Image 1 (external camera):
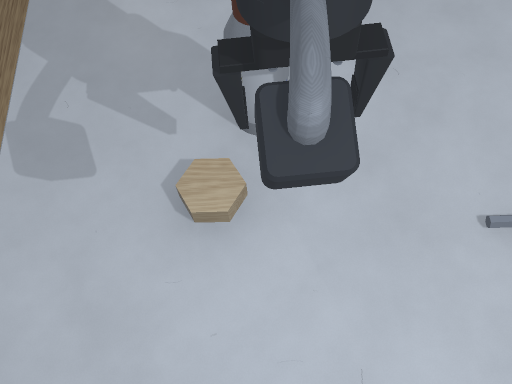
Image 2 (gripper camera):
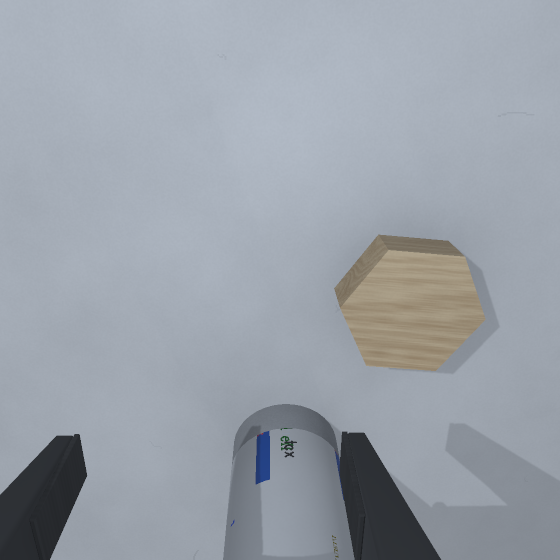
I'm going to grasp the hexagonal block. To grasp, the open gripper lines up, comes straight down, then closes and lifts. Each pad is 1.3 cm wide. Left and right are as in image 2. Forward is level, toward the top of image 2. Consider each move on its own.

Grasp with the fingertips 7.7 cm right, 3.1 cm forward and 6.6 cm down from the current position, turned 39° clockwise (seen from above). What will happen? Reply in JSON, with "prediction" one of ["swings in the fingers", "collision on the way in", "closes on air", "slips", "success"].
{"prediction": "slips"}

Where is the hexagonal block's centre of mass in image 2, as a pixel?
(407, 303)

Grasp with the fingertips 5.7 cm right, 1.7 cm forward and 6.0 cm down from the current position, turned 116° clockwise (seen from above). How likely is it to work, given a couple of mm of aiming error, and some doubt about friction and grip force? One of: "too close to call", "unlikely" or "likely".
likely
